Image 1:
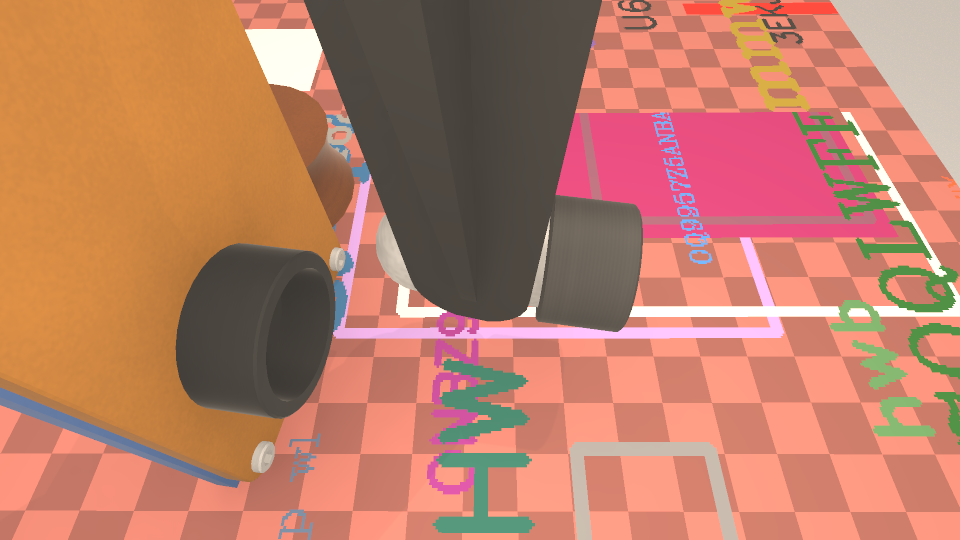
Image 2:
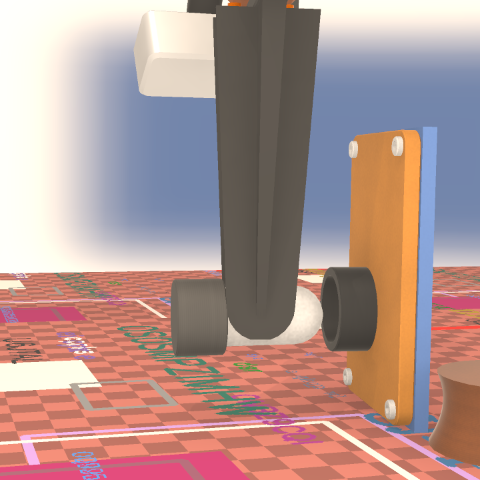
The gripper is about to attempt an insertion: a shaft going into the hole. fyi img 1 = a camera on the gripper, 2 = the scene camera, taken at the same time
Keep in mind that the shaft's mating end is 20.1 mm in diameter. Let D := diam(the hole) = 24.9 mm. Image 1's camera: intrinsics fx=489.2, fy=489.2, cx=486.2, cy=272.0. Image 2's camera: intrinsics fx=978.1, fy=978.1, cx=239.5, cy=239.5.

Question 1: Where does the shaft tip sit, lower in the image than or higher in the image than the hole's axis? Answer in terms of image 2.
Lower

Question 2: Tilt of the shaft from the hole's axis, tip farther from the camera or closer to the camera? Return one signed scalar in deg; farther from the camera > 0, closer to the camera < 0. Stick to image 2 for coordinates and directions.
0

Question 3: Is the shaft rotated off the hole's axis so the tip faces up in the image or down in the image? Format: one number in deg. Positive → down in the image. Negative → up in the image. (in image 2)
-1

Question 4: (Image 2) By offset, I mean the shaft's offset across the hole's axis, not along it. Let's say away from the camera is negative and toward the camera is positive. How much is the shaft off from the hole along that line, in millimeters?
+22.7 mm

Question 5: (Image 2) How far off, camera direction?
22.7 mm too close to the camera.

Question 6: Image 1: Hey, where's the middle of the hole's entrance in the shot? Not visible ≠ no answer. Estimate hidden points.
(302, 333)

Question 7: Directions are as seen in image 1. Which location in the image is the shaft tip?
(378, 237)

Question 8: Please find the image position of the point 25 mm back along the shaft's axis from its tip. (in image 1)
(497, 252)

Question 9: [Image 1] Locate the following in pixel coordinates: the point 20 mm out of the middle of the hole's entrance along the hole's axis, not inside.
(406, 347)

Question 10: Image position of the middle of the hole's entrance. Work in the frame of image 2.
(330, 309)

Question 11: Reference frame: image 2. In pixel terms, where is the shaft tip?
(321, 313)

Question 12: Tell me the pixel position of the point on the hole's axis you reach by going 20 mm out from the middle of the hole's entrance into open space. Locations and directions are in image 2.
(276, 309)

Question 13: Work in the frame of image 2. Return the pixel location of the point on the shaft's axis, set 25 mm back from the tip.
(250, 315)

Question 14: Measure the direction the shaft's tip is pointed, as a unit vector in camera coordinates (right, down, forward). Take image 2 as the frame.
[0.99, -0.01, 0.16]

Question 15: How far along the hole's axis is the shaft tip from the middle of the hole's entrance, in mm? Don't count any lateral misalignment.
9.0 mm

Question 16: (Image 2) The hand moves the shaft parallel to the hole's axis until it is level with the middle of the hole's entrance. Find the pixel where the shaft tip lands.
(346, 313)

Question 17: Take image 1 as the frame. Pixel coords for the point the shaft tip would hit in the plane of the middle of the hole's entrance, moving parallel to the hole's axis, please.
(337, 232)

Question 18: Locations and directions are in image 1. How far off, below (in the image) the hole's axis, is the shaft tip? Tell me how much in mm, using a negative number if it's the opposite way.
-20.7

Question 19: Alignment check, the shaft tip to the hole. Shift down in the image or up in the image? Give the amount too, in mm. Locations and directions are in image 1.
20.7 mm down
